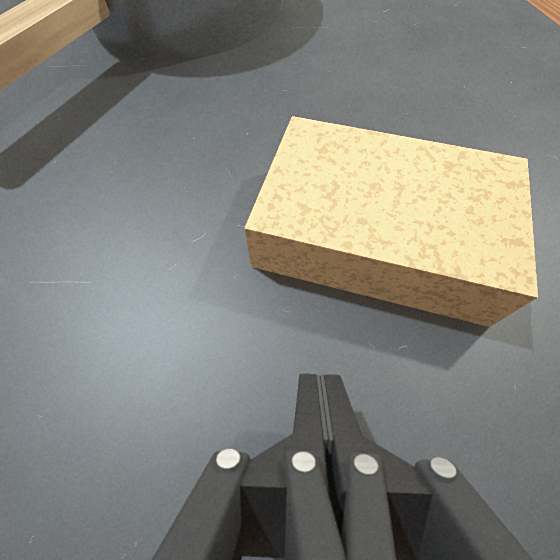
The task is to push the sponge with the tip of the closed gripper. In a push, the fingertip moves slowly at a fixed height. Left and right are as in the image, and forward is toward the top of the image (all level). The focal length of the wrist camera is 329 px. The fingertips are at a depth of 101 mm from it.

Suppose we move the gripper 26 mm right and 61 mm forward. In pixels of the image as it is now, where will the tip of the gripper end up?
(375, 238)

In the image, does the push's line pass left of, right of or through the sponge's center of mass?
Through it

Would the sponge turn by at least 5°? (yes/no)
no

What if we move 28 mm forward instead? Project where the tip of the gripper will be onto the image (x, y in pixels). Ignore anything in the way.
(313, 315)
